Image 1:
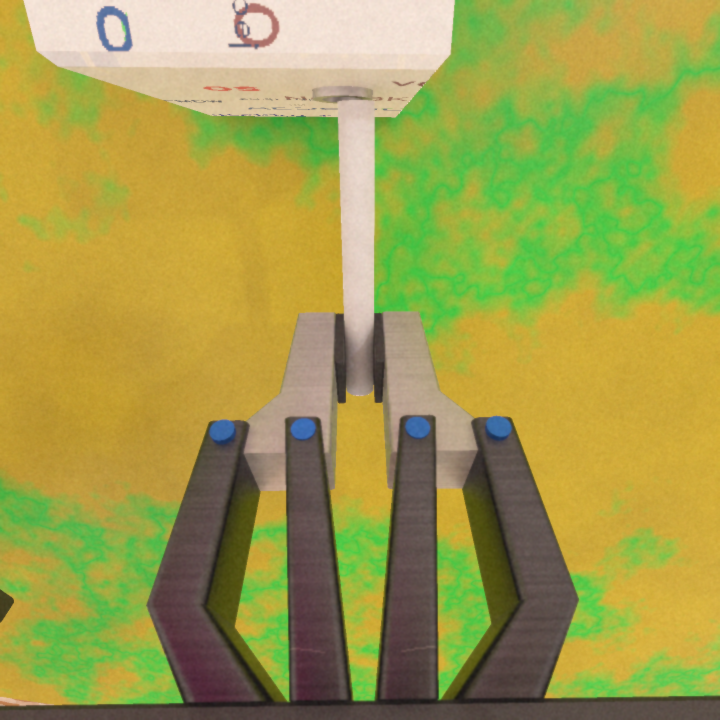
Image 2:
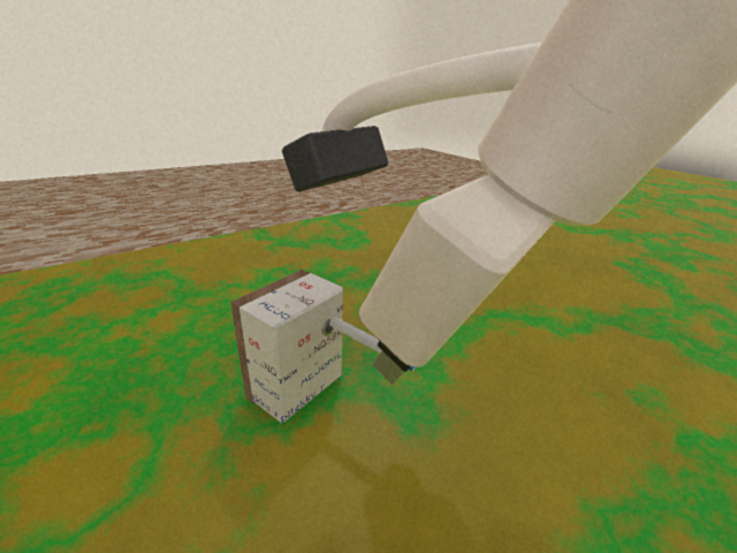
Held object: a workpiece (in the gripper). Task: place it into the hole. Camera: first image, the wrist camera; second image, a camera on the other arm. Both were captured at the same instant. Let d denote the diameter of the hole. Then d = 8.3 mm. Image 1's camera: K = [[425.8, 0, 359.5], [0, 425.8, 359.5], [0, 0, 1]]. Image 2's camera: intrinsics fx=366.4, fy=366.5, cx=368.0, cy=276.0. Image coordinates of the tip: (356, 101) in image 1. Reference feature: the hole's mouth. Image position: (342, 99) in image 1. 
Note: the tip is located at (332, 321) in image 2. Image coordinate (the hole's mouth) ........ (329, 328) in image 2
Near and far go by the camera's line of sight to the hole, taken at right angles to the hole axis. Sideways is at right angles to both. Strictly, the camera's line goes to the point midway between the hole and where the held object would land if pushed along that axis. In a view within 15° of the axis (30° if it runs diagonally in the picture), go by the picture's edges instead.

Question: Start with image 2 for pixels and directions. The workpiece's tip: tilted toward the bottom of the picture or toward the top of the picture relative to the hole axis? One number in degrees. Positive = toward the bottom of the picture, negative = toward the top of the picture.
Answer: -1
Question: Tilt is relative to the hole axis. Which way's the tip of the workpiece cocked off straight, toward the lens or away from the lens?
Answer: Toward
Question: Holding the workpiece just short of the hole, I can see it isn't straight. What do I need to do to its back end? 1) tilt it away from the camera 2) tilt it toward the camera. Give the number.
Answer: 2
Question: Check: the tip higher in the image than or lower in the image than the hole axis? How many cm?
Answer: 0.5 cm higher
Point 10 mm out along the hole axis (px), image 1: (343, 154)
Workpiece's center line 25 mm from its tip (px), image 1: (357, 233)
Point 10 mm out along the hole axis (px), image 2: (340, 333)
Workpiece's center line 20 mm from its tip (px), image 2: (355, 333)
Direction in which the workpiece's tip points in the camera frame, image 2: [-0.80, -0.34, 0.49]
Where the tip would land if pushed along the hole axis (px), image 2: (332, 320)
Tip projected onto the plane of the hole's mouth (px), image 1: (356, 96)
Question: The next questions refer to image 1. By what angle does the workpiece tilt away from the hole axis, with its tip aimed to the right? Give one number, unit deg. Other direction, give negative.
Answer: -1
